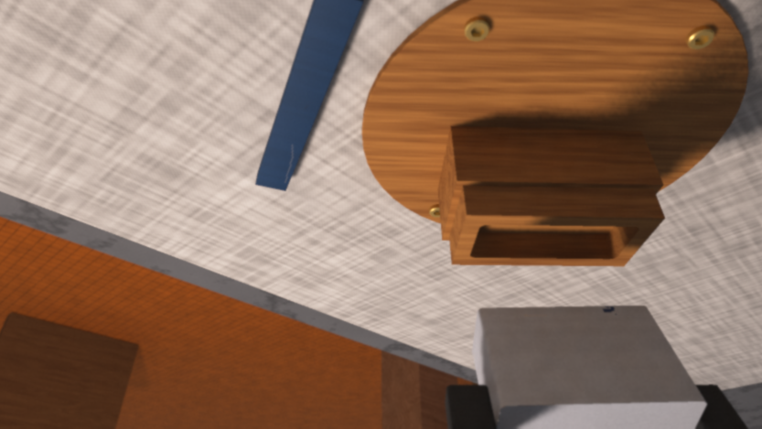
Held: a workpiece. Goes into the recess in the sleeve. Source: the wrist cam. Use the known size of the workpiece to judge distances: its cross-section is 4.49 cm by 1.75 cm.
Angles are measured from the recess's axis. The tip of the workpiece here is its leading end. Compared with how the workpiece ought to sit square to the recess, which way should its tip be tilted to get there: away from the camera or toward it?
Toward it
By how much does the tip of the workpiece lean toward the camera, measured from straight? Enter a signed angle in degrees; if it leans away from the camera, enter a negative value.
-20°
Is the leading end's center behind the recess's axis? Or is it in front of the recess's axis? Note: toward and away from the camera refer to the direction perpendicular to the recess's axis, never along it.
Behind
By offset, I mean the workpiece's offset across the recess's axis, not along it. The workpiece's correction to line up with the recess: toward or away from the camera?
Toward
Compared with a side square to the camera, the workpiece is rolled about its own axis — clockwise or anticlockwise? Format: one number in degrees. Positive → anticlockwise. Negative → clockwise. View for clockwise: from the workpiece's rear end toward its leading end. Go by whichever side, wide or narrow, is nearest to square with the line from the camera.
-25
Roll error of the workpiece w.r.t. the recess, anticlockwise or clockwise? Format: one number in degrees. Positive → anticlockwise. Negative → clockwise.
2
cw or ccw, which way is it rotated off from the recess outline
ccw
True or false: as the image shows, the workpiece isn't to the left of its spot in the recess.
False
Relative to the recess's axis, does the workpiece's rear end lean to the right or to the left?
Right
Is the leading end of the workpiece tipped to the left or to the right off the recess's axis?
Left
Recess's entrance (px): (551, 242)
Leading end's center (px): (557, 330)
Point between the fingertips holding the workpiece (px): (580, 394)
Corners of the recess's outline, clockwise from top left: (480, 224), (641, 226), (615, 259), (469, 257)
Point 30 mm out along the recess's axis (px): (575, 343)
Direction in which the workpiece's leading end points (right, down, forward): [-0.04, -0.51, 0.86]
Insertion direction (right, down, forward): [-0.02, -0.80, 0.60]
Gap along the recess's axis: 25.4 mm
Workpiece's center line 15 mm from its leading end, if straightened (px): (570, 388)
